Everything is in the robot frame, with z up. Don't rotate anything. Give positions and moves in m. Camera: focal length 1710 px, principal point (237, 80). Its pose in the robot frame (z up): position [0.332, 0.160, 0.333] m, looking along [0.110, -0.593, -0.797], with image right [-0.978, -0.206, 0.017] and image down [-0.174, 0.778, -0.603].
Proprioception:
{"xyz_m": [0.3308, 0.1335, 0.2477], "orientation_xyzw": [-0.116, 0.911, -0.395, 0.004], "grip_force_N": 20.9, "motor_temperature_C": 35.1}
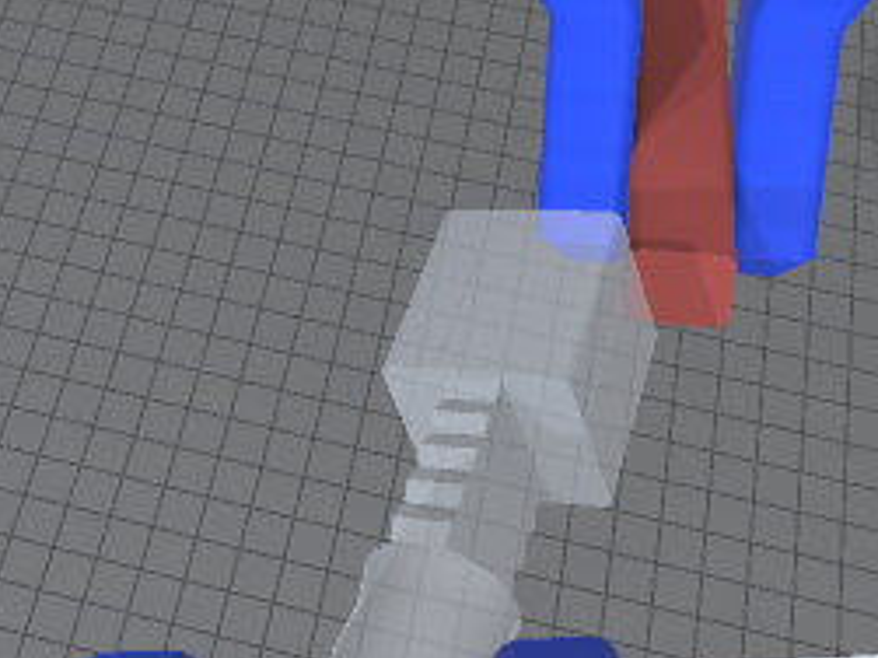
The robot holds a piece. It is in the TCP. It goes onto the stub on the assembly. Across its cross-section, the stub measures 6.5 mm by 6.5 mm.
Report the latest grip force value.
20.9 N

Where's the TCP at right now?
[0.3308, 0.1335, 0.2477]
